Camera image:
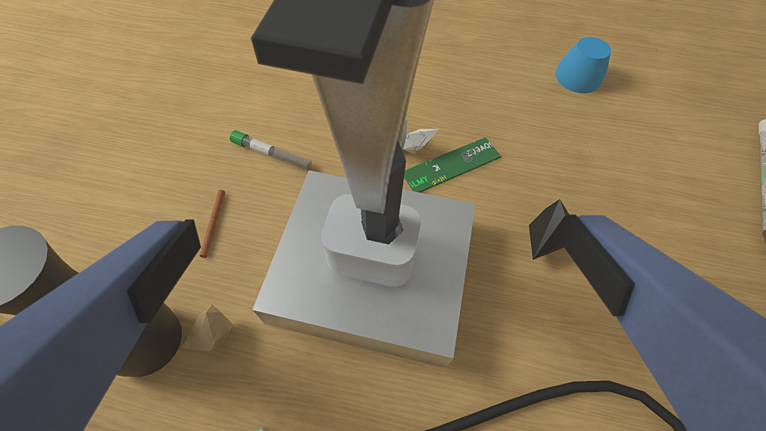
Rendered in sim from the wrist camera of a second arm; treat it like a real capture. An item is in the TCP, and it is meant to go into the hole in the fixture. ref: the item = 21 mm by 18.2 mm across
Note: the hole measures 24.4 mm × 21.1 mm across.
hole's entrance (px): (382, 225)
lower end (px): (379, 222)
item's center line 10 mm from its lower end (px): (379, 214)
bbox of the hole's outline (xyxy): [362, 208, 402, 243]
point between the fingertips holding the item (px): (377, 185)
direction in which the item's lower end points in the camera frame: [-0.02, 0.44, 0.90]
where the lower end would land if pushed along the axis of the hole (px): (379, 225)
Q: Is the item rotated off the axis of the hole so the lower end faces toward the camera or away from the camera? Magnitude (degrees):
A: away, 4.1 deg
